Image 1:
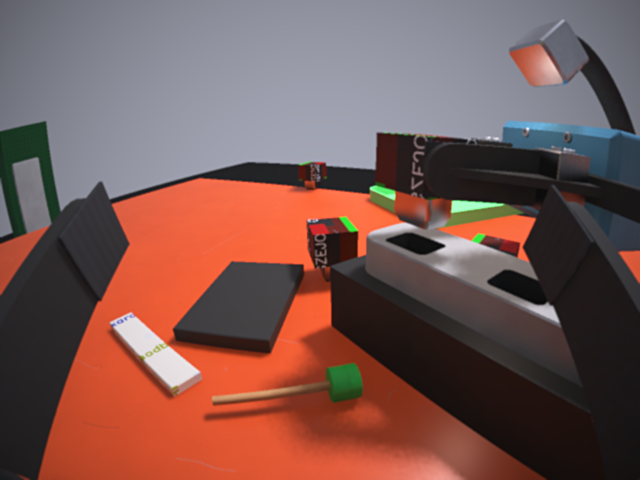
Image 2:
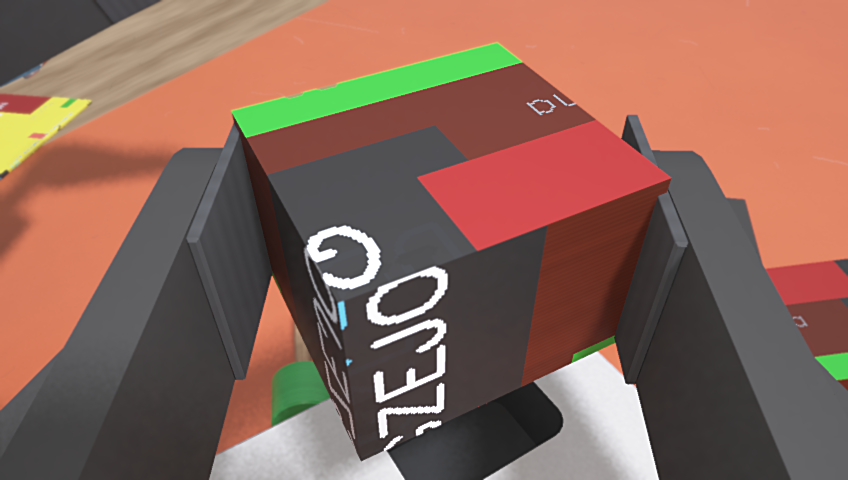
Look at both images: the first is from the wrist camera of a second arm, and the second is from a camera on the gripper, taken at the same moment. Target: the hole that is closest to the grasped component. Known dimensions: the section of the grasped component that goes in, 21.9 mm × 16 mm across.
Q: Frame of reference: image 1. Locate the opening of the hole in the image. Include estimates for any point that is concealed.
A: (415, 242)
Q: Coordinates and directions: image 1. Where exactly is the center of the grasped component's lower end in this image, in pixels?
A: (421, 222)
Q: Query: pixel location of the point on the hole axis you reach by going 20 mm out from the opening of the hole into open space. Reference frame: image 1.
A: (417, 200)
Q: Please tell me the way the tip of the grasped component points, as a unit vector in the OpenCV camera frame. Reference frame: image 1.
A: [-0.01, 0.95, 0.32]
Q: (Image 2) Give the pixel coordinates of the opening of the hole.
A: (465, 417)
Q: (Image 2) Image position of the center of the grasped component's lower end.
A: (434, 375)
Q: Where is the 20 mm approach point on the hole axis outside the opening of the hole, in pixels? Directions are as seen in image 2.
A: (465, 325)
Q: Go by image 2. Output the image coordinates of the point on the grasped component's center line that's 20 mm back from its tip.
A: (435, 272)
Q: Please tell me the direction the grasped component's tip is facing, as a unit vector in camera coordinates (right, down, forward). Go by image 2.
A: [0.01, 0.73, 0.69]
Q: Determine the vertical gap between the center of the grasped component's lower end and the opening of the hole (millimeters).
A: 11.0
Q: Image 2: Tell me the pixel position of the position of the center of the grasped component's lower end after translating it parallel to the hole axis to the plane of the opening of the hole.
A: (436, 422)
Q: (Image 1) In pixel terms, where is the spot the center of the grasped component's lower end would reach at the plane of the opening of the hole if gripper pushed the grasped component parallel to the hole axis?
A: (419, 246)
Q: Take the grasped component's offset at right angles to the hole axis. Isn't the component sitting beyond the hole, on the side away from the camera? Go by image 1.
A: No
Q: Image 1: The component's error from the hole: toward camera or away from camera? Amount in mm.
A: Toward camera, 3.7 mm.
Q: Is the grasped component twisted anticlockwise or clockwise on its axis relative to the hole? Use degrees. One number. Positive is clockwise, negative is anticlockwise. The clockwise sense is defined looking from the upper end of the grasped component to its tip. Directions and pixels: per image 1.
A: 4
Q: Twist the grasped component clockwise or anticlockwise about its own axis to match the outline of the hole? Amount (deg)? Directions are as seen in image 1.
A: 4° anticlockwise
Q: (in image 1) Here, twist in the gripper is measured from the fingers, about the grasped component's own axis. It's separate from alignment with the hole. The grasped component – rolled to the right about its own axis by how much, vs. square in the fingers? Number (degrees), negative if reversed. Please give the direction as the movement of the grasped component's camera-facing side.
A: 28
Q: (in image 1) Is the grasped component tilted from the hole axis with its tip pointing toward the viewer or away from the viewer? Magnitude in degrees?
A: 3° toward
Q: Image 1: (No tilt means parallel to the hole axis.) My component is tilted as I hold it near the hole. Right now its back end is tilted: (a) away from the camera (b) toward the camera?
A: a
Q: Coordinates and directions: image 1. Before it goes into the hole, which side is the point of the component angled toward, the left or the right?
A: It's angled toward the left.
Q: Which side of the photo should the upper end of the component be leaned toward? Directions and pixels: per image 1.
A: The left.
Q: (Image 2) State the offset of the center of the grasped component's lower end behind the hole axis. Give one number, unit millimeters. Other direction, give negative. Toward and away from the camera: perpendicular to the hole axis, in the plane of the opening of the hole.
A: -0.7
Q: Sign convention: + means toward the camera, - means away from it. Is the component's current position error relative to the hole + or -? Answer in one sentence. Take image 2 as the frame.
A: The error is +.
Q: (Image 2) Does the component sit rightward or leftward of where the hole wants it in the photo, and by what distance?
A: Leftward, 4.2 mm
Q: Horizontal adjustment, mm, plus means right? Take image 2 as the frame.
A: 4.2 mm
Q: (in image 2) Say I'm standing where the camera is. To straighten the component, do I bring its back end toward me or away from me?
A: Away
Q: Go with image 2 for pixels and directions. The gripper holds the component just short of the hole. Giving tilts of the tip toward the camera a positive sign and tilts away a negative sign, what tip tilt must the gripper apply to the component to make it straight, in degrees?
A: +3°
